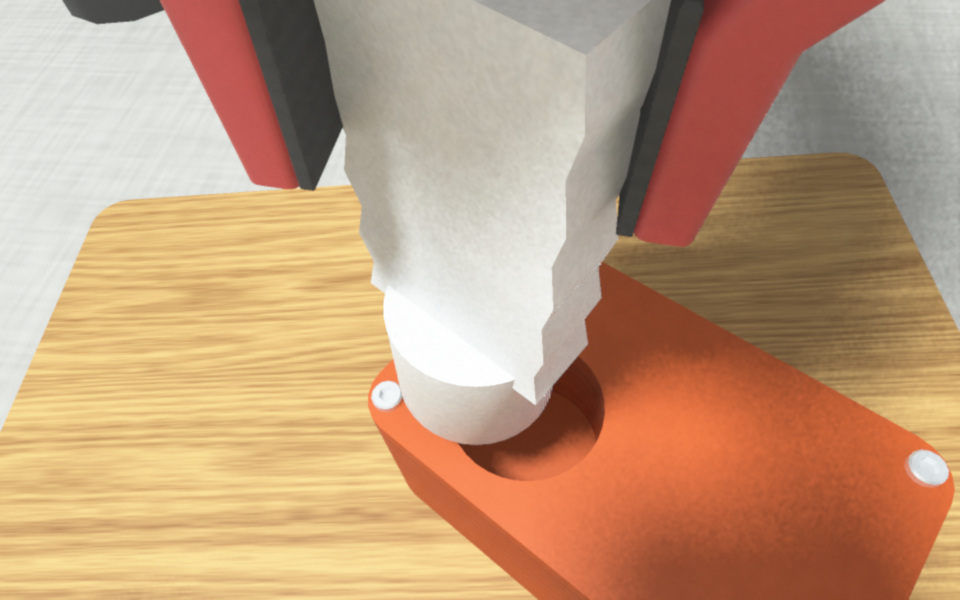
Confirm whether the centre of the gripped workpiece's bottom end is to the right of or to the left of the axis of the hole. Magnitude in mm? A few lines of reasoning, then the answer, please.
Tip at (476,374), hole at (525,404)
Gap along the axis ≈ 3.4 mm
Pushed straight in, it lands at (477,382)
Its miss has a component of 45.0 px to the left
Scale that way ≈ 5.09 px/mm
Offset = 45.0 / 5.09 = 8.8 mm
Answer: 8.8 mm left
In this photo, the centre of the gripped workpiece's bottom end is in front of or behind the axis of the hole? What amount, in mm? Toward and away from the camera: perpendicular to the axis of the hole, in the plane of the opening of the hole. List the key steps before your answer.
Tip at (476,374), hole at (525,404)
Gap along the axis ≈ 3.4 mm
Pushed straight in, it lands at (477,382)
Its miss has a component of 28.5 px away from the viewer
Scale that way ≈ 4.61 px/mm
Offset = 28.5 / 4.61 = 6.2 mm
Answer: 6.2 mm behind
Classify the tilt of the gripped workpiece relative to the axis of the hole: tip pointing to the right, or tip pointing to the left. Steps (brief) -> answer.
Tip at (476,374)
50 mm back along its center line: (475,199)
If it were straight, that would be at (442,195)
The difference has a component of 32.5 px to the right
At about 7.63 px/mm, that's 32.5 / 7.63 = 4.3 mm
Its back end leans asin(4.3 / 50) = 5° that way, so its tip points to the left
Answer: Left
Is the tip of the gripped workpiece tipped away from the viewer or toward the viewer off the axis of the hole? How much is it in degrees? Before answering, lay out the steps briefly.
If it were straight, the gripped workpiece would be seen about 28° from end-on
It's seen about 27° from end-on
Its back end leans 28 - 27 = 1° toward the viewer, so its tip points away from the viewer
Answer: 1° away
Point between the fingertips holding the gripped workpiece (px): (477,156)
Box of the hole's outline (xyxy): [449, 338, 604, 481]
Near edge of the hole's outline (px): (537,480)
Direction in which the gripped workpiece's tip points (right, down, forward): [0.00, 0.55, 0.83]
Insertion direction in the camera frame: [0.09, 0.56, 0.82]
